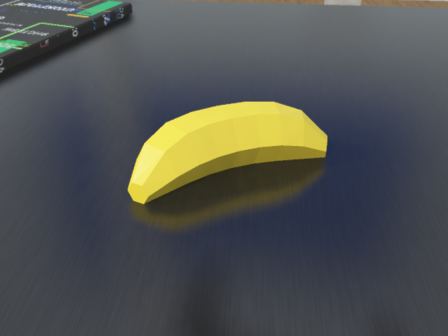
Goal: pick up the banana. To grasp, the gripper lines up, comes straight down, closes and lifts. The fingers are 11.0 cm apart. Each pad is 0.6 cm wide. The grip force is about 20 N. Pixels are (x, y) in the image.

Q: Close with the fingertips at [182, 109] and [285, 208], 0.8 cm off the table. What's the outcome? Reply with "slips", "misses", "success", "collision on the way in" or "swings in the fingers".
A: success
